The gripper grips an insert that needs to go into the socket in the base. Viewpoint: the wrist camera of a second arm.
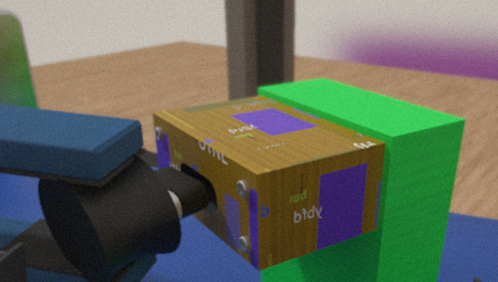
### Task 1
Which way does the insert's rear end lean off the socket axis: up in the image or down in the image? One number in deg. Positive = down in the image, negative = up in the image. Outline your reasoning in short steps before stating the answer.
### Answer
Tip at (187, 186)
30 mm back along its center line: (89, 223)
If it were straight, that would be at (80, 211)
The difference has a component of 13.6 px down in the image
At about 3.93 px/mm, that's 13.6 / 3.93 = 3.5 mm
Its rear end leans asin(3.5 / 30) = 7° that way, so its tip points up in the image
Final answer: +7
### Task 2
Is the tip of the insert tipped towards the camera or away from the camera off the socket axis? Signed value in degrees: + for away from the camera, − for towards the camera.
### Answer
+8
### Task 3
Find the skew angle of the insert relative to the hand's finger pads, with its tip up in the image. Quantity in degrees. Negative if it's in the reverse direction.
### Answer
+2
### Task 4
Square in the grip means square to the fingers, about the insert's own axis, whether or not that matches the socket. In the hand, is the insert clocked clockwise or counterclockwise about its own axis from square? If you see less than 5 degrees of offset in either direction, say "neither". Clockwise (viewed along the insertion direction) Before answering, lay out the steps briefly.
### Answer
Across its tip, its midline runs from (186, 174) to (188, 198)
Square in the fingers, that would run from (186, 174) to (188, 198)
So it's rolled about 0°
Final answer: neither
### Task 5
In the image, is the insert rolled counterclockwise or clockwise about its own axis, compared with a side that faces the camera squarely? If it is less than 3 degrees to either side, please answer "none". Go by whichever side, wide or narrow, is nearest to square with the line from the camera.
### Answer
clockwise
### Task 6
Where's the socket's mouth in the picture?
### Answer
(197, 188)
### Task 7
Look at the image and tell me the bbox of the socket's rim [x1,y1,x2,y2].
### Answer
[180, 163, 217, 215]
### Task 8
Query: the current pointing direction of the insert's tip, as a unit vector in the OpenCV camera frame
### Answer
[0.71, -0.37, 0.60]
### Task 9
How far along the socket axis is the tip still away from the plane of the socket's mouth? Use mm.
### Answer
3.5 mm
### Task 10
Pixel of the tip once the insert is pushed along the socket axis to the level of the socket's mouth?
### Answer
(198, 183)
